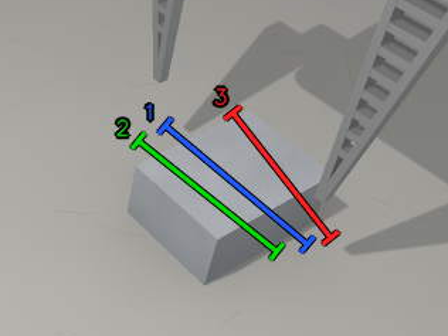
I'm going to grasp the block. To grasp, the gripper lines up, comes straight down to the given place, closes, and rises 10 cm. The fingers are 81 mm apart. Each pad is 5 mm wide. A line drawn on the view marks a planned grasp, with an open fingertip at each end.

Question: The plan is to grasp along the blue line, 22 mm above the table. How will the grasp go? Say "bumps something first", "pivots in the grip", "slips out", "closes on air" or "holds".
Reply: holds
